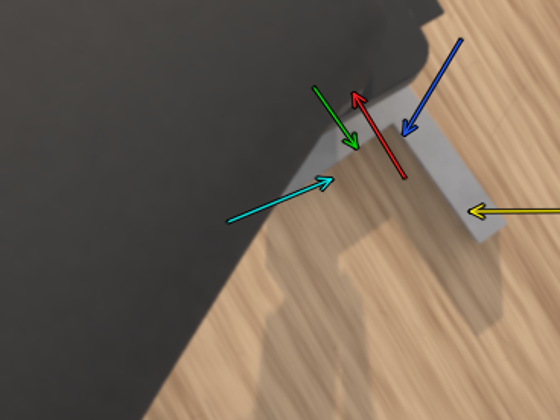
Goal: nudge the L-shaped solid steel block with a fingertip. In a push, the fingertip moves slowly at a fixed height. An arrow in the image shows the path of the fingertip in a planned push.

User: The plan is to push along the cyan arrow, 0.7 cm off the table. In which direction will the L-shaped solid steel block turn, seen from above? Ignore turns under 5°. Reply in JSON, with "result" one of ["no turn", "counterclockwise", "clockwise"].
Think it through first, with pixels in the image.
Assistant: The push goes from [228, 221] to [331, 179].
In the image, it goes mostly right.
The center of mass is at [391, 154].
The push's line passes through the center of mass.
Pushing right, through the center of mass, slides it with almost no turn.
Answer: {"result": "no turn"}
